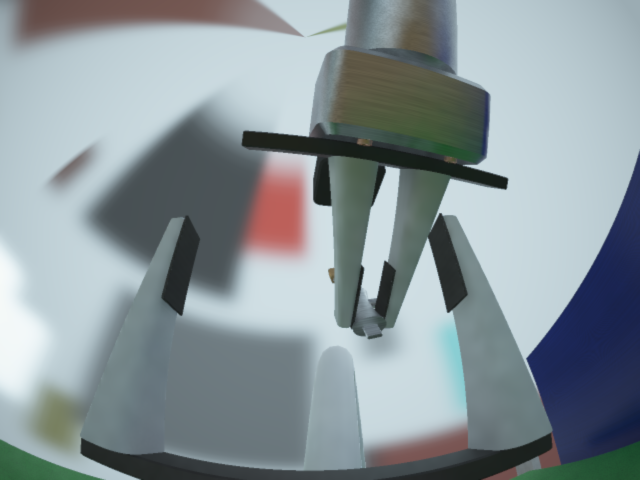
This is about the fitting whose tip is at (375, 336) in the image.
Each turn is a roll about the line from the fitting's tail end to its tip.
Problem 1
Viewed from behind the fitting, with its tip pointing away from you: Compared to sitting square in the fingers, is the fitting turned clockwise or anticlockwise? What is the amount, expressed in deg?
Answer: Clockwise, 13.9°
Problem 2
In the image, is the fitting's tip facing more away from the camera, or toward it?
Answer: Toward
